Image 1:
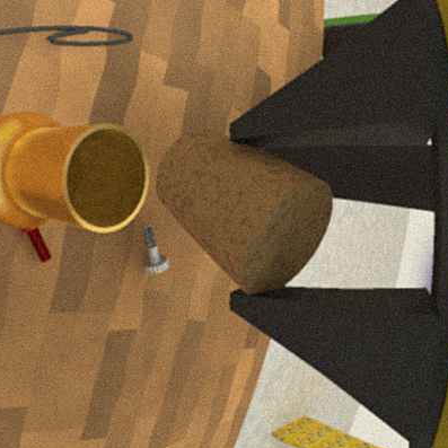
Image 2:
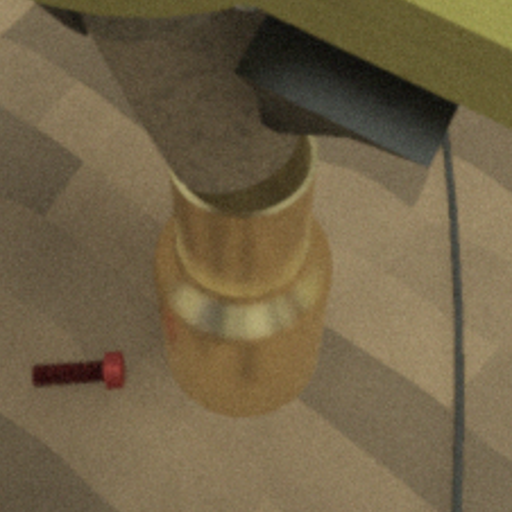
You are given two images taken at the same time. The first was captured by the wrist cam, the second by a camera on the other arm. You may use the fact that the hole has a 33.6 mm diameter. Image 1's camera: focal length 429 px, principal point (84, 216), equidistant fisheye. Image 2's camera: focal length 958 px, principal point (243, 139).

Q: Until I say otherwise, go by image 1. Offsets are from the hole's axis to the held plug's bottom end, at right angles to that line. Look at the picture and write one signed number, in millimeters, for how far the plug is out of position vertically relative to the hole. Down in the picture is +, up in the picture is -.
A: -5 mm

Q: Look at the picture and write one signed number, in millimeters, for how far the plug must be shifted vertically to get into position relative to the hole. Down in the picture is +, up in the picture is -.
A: +5 mm

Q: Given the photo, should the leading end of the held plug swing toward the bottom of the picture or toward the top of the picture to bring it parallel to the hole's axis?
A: Down

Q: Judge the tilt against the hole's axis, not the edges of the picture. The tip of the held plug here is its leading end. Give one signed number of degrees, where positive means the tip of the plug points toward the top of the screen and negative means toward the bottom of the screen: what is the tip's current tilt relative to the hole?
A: 21.5

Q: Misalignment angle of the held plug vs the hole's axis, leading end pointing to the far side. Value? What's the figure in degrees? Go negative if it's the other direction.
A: 5.5

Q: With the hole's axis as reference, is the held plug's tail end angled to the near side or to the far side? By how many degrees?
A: Near side, 5.5 degrees

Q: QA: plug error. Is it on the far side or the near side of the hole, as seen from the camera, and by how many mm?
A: Far side, 14 mm

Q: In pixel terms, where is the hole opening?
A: (108, 178)

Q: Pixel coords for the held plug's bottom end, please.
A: (193, 171)

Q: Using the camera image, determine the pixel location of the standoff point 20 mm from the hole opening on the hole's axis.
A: (149, 183)

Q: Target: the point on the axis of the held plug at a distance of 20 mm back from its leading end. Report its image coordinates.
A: (235, 201)

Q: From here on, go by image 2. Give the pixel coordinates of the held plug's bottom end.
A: (234, 145)

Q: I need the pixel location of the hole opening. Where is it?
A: (243, 152)

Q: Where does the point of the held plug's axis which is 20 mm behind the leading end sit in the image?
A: (205, 73)

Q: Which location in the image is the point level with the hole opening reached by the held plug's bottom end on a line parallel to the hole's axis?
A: (234, 204)

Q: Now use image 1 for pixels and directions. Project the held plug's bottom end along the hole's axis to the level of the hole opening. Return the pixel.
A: (140, 167)
